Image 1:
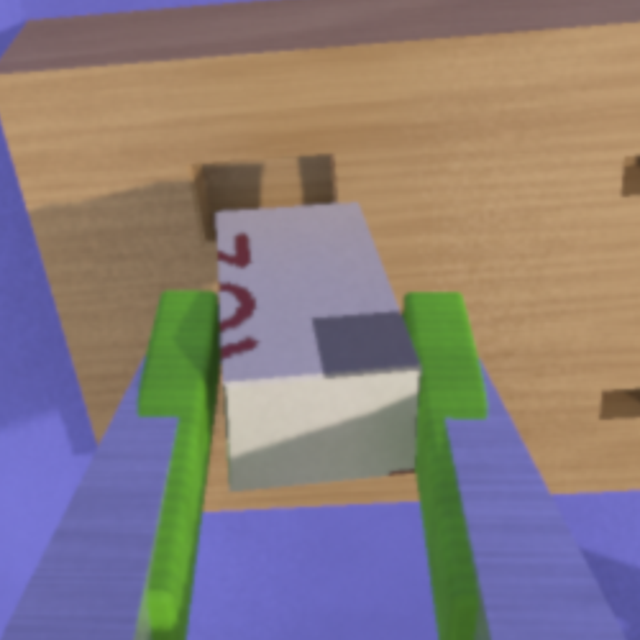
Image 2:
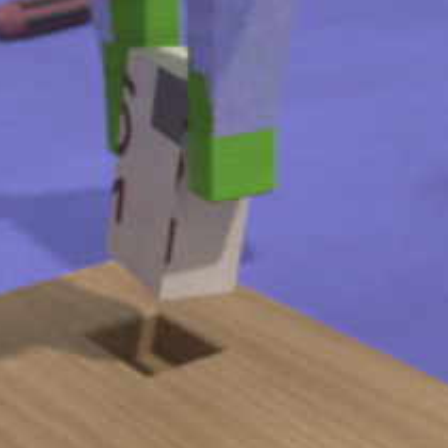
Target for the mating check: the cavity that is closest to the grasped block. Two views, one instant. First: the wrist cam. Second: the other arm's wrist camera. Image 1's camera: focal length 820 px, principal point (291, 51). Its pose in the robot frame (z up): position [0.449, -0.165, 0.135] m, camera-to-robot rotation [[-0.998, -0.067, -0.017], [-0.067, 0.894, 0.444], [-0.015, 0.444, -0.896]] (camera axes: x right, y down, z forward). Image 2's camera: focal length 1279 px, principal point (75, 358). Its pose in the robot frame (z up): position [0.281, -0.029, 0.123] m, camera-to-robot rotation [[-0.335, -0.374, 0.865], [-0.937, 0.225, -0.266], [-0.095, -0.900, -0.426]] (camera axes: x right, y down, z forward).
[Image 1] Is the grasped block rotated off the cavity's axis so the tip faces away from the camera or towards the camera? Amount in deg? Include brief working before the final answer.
If it were straight, the grasped block would be seen about 40° from end-on
It's seen about 32° from end-on
Its back end leans 40 - 32 = 8° towards the camera, so its tip points away from the camera
Final answer: 8° away

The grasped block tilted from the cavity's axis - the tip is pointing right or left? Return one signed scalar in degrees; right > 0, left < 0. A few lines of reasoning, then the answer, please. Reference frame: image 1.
Tip at (288, 248)
30 mm back along its center line: (321, 419)
If it were straight, that would be at (282, 456)
The difference has a component of 36.0 px right
At about 10.61 px/mm, that's 36.0 / 10.61 = 3.4 mm
Its back end leans asin(3.4 / 30) = 7° that way, so its tip points left
Final answer: -7

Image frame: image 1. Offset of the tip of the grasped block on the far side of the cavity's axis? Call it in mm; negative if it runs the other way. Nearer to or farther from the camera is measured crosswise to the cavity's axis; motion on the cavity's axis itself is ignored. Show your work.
Image 1: tip at (288, 248), cavity at (265, 202)
Image 2: tip at (167, 272), cavity at (152, 340)
Let g be the gap along the axis, d the offset away from image 1's camera, and s the offset to the right in image 1
s ≈ 3.4 mm
In image 1 it looks 5.6 mm out along the axis: 0.6 g + 0.8 d - 0.02 s = 5.6
In image 2 it looks 10.0 mm out along the axis: 0.91 g - 0.16 d - 0.39 s = 10.0
Solving: g = 12.1 mm, d = -2.0 mm
Final answer: -2.0

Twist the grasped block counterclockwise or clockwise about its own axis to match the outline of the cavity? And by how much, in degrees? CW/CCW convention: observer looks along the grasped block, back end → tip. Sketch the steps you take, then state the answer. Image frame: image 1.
Across its tip, its midline runs from (218, 254) to (357, 243)
Matched to the cavity, that would run from (219, 259) to (357, 238)
So it's rolled about 5° clockwise
Final answer: 5° counterclockwise
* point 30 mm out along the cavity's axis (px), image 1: (253, 369)
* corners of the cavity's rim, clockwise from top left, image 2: (83, 333), (156, 310), (224, 348), (148, 374)
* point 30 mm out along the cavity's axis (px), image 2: (138, 154)
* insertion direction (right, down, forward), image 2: [0.09, 0.90, 0.43]
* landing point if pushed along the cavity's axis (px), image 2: (173, 345)
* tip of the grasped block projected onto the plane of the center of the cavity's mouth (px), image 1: (290, 192)

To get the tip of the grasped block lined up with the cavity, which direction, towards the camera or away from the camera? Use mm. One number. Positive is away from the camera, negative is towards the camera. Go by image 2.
+2.4

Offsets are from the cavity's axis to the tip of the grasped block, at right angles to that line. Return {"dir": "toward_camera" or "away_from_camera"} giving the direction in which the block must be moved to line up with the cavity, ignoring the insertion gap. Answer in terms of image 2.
{"dir": "away_from_camera"}
